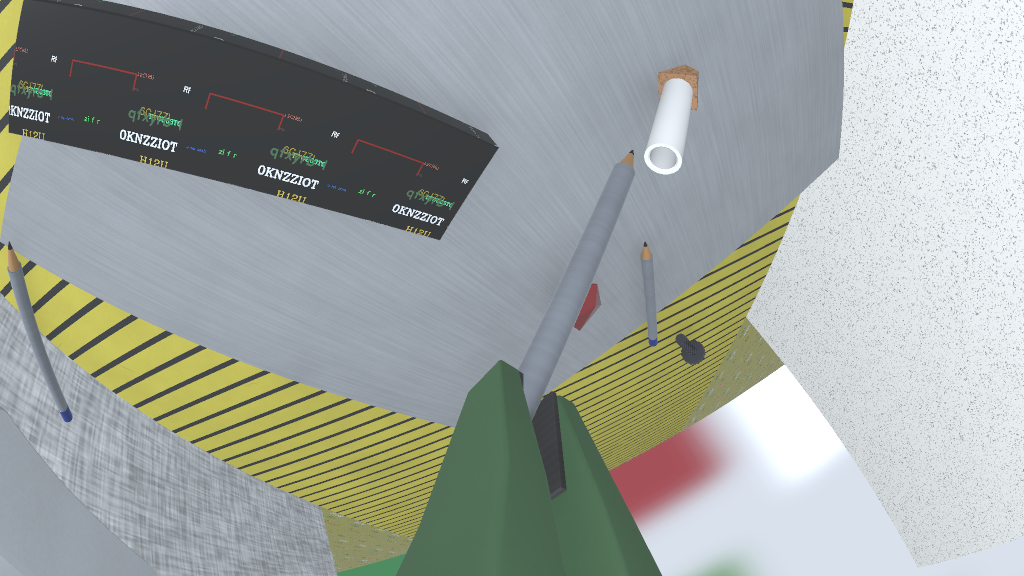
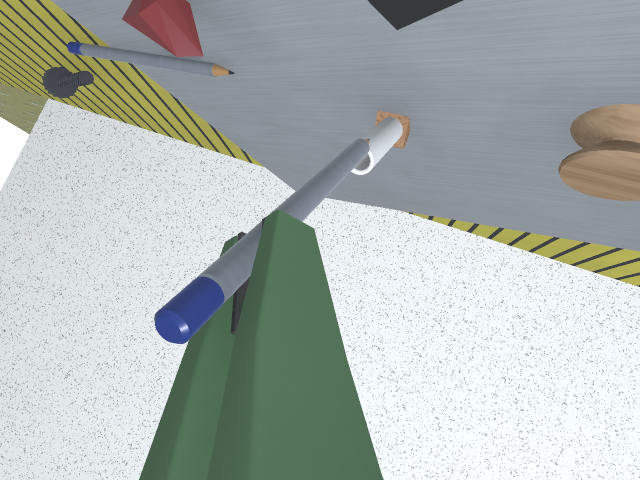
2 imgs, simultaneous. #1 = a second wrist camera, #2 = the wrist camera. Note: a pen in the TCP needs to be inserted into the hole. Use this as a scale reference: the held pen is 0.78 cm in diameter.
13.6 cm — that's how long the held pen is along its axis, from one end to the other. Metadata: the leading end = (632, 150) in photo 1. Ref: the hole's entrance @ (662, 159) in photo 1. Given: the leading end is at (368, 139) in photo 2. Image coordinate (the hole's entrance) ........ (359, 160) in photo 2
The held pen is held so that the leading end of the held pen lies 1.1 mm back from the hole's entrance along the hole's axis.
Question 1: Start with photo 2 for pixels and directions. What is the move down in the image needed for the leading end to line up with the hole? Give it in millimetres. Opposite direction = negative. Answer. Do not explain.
10.4
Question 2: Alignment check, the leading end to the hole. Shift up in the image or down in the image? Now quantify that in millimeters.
Down, 10.4 mm
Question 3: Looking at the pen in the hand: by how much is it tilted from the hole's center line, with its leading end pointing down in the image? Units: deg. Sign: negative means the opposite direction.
2
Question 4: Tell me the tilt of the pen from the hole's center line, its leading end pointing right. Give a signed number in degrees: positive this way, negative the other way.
-2
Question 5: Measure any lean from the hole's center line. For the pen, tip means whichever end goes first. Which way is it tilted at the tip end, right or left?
left
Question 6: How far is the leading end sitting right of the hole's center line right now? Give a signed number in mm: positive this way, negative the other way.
4.3
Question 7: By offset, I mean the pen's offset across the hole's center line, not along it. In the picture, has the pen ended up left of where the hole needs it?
No
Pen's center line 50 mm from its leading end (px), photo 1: (590, 249)
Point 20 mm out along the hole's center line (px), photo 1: (654, 194)
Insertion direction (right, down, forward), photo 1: [0.38, -0.79, 0.48]
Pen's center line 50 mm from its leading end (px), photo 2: (330, 176)
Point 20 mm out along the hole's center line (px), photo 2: (343, 175)
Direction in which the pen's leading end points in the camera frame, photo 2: [0.36, -0.44, 0.82]
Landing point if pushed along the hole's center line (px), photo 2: (369, 139)
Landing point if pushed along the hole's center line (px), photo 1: (633, 148)
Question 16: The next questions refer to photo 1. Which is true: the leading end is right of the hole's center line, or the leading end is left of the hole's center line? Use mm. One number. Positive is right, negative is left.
-11.3
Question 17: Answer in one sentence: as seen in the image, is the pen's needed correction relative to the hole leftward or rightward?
Its needed correction is rightward.
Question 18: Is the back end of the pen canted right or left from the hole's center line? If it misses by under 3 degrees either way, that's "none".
none
